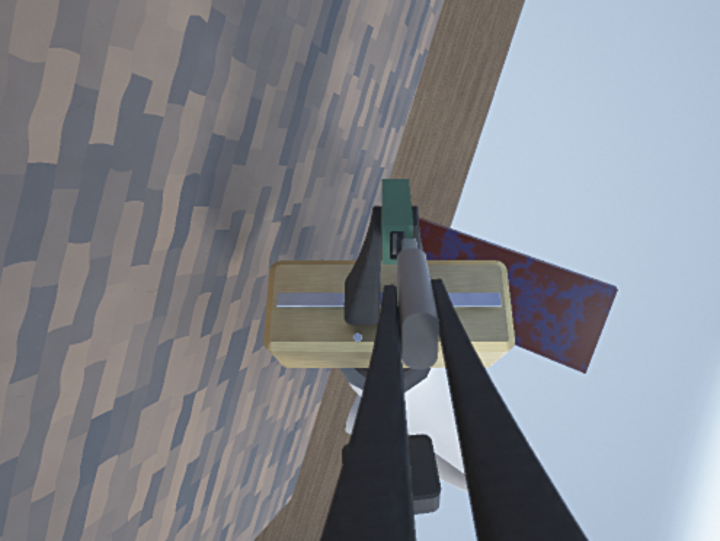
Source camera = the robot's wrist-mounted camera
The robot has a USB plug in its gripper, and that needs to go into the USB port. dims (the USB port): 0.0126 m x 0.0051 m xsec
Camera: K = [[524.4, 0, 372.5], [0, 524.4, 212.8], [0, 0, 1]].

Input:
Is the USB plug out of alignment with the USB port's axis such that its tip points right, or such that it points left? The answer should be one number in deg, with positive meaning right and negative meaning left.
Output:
-1

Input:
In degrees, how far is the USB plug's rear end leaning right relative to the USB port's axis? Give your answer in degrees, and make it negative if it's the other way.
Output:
1

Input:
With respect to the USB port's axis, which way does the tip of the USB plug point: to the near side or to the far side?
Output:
far side

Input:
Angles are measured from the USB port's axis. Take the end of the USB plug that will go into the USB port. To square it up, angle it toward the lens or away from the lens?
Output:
Toward the lens

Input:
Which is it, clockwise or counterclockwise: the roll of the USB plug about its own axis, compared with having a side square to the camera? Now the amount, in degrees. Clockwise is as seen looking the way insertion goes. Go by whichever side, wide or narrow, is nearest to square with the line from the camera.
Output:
clockwise, 7 degrees

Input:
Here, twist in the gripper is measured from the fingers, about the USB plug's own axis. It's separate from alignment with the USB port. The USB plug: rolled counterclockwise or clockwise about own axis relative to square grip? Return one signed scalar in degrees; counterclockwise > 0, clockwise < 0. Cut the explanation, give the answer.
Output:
-7

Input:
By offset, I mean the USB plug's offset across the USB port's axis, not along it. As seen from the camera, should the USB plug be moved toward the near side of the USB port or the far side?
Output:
near

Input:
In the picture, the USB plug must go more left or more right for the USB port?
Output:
More left

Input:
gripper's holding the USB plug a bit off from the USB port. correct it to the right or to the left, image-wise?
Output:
to the left
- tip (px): (408, 253)
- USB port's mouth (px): (397, 245)
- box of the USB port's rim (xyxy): [389, 231, 405, 259]
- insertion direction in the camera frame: [0.00, -0.61, 0.79]
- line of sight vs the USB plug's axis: 28 degrees
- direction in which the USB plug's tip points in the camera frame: [0.00, -0.39, 0.92]
